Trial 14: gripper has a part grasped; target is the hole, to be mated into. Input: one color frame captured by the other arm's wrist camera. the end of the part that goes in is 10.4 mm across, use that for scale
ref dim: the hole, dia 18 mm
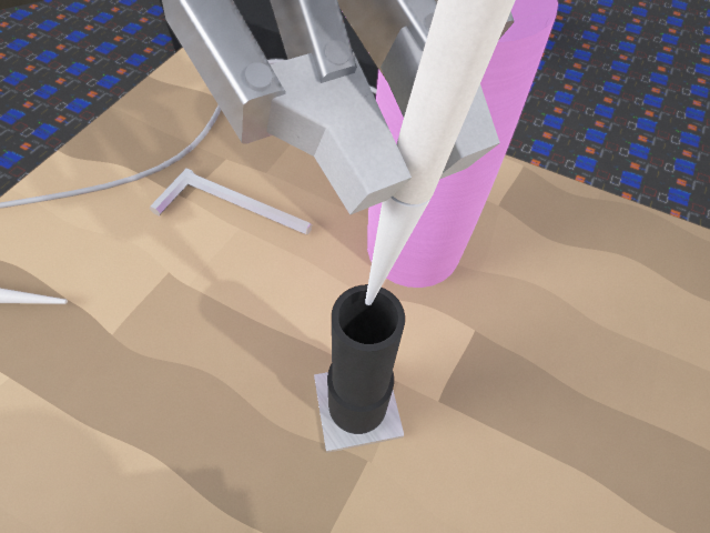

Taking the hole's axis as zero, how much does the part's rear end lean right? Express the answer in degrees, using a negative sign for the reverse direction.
6

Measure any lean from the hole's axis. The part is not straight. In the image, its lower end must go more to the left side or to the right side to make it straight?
right

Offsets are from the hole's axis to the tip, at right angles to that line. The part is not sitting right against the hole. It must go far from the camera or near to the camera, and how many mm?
Near to the camera, by 4.7 mm.

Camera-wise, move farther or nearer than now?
Nearer
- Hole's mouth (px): (368, 316)
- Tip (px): (368, 302)
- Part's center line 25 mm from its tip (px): (384, 257)
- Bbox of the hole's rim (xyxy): [338, 290, 397, 344]
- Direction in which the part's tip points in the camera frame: [-0.14, 0.53, 0.84]
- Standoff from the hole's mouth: 0.3 mm
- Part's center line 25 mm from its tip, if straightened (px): (373, 256)
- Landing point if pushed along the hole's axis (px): (368, 302)
